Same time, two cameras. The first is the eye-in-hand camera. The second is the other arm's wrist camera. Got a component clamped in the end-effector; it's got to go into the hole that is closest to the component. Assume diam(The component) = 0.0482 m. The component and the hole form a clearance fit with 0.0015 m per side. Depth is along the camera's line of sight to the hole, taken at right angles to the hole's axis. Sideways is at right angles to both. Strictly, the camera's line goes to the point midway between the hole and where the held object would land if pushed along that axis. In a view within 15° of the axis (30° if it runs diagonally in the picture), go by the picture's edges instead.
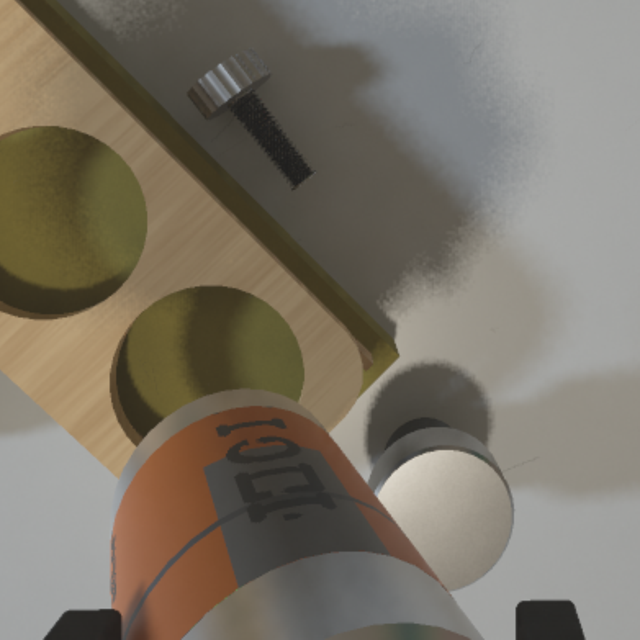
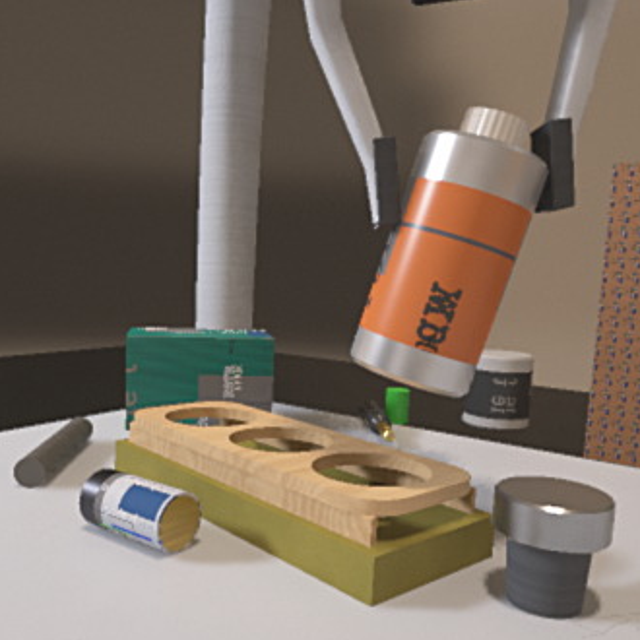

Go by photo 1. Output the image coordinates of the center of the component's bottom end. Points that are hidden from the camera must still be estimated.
(230, 496)
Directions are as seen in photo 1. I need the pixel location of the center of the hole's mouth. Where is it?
(208, 379)
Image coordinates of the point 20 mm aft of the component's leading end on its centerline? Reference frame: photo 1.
(245, 541)
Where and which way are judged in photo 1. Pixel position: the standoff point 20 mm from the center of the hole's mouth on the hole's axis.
(195, 404)
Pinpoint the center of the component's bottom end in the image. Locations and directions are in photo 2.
(406, 376)
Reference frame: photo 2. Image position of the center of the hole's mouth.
(370, 468)
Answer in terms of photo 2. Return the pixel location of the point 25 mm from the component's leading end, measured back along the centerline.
(427, 317)
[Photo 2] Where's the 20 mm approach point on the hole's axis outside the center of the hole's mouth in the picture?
(373, 422)
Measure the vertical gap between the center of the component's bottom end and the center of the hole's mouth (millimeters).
42.1
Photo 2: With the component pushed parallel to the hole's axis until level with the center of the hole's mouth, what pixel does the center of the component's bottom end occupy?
(400, 478)
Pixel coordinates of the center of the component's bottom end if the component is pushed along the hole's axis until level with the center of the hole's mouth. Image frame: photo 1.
(250, 425)
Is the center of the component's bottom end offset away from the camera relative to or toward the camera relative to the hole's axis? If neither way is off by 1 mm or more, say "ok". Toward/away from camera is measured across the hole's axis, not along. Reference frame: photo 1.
away
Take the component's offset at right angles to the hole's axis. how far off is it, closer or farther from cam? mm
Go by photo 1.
farther, 8.4 mm
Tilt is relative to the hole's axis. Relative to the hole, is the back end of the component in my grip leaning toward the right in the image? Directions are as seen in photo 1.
Yes
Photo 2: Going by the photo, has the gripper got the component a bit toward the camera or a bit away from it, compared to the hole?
A bit toward the camera, 11.9 mm.
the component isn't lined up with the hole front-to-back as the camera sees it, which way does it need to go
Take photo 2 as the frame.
back, away from the camera
